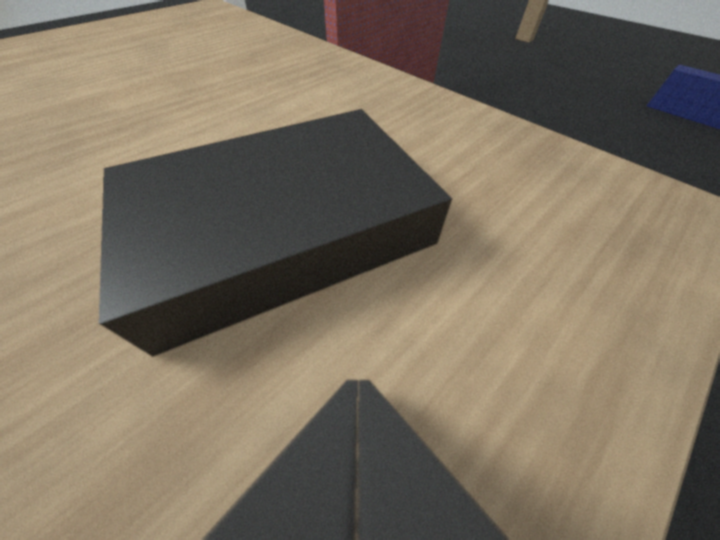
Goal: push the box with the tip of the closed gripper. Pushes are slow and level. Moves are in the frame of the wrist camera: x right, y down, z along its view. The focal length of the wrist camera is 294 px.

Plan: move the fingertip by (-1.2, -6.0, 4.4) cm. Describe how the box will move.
It slides, and turns counterclockwise by about 10° (seen from above).

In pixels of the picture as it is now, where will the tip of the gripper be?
(336, 242)

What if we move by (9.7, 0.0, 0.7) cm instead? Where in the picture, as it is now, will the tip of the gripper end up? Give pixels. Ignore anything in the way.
(604, 386)
